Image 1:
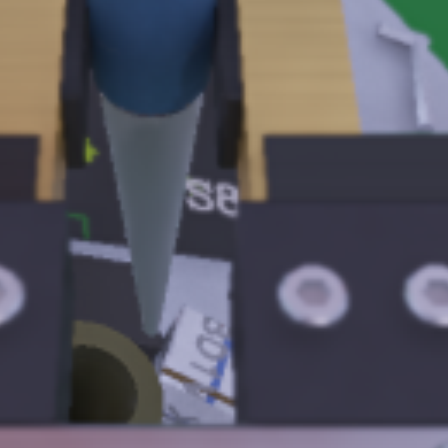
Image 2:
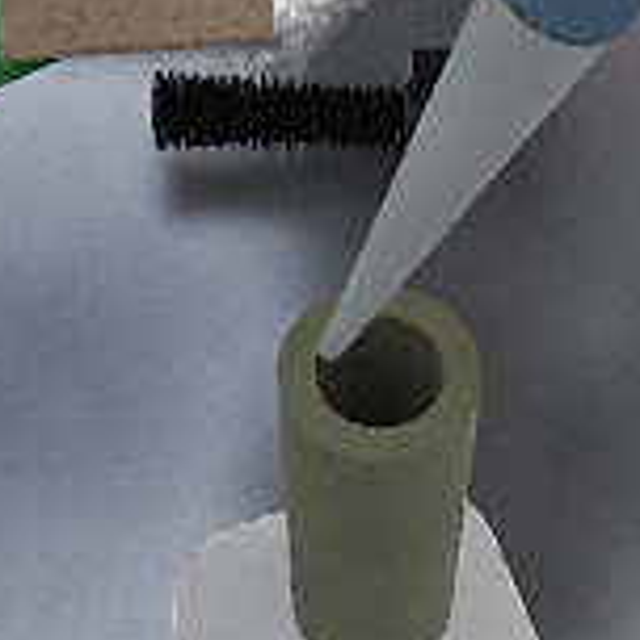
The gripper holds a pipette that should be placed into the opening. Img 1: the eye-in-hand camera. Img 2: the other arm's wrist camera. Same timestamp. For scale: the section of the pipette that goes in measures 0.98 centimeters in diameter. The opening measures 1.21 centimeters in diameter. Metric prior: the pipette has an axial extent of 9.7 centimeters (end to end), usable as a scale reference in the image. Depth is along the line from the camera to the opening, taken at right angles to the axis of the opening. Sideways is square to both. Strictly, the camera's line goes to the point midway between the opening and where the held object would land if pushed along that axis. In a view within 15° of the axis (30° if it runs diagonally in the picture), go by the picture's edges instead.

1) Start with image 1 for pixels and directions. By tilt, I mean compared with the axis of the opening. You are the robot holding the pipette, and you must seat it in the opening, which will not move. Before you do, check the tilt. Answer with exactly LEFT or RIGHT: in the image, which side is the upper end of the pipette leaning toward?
LEFT

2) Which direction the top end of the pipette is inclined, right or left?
It is inclined to the left.

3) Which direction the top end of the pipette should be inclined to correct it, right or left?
It should be inclined to the right.

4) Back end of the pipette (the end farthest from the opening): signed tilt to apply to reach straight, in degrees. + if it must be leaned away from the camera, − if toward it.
13°

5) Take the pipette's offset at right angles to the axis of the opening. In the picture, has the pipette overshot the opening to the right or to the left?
It has overshot to the right.

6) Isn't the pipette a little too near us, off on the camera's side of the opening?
No

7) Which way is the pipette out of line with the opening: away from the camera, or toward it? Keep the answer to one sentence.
It is out of line away from the camera.
